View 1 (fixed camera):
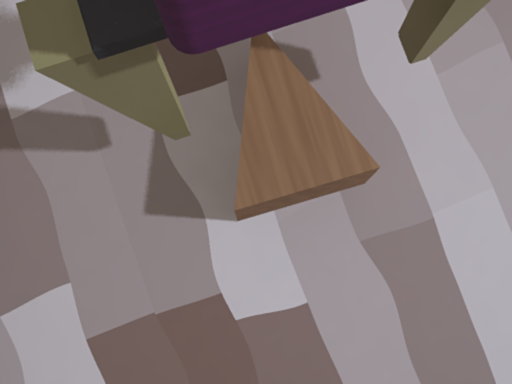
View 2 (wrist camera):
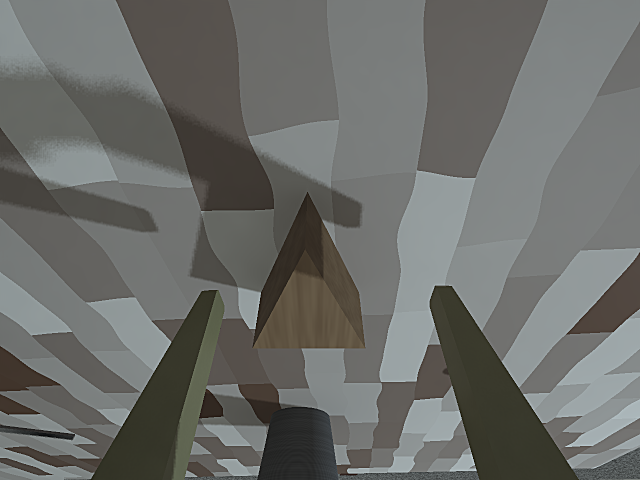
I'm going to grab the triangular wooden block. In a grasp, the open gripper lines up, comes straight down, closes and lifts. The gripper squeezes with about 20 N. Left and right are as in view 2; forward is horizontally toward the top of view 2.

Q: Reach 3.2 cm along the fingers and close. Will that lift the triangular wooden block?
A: Yes
